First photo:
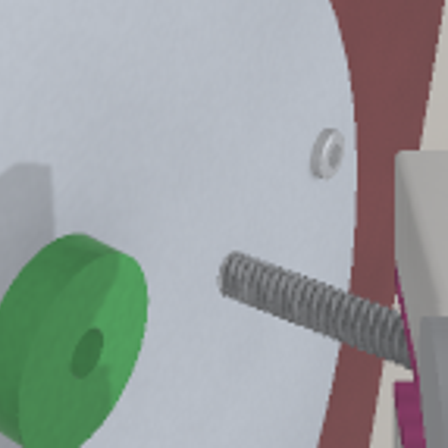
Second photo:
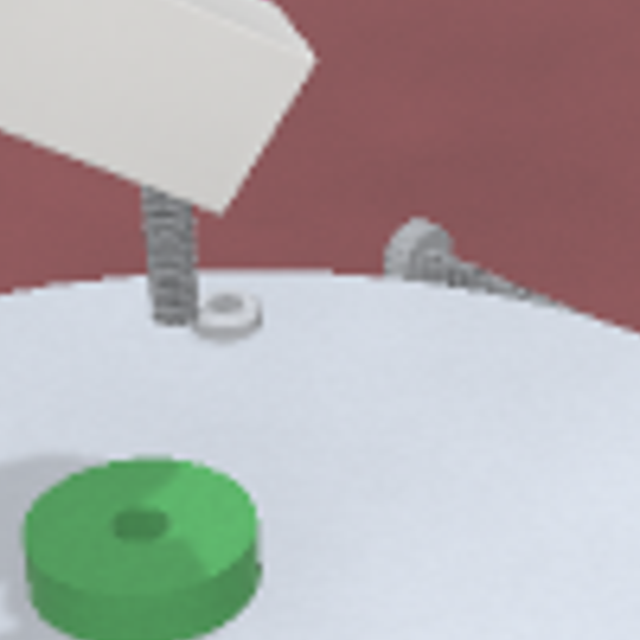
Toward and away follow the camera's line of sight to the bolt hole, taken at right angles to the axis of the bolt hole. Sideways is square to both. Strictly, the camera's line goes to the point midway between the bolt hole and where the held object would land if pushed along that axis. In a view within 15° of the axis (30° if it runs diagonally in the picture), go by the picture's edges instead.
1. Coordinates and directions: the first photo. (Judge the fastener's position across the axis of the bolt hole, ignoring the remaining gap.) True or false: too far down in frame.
False
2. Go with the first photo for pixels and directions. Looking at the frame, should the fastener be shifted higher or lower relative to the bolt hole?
Lower
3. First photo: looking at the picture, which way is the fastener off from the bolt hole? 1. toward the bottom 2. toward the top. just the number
2
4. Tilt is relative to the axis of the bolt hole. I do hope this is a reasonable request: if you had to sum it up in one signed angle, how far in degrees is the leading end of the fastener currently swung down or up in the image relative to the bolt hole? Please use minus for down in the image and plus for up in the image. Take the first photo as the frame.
-3°
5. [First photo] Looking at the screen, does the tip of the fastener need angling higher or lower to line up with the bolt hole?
Higher
